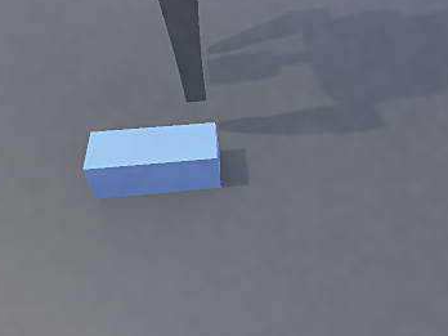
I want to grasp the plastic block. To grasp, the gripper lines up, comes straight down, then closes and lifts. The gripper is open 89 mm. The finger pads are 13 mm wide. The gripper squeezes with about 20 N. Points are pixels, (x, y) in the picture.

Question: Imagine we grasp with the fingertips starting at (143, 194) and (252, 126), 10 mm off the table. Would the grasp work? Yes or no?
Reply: No
